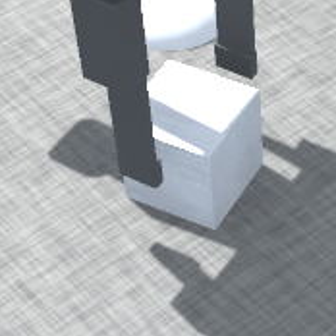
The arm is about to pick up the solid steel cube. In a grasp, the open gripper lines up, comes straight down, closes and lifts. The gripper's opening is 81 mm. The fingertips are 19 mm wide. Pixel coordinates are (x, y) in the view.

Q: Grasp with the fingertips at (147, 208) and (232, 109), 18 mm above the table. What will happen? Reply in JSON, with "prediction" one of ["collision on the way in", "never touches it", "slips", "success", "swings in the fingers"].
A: {"prediction": "success"}
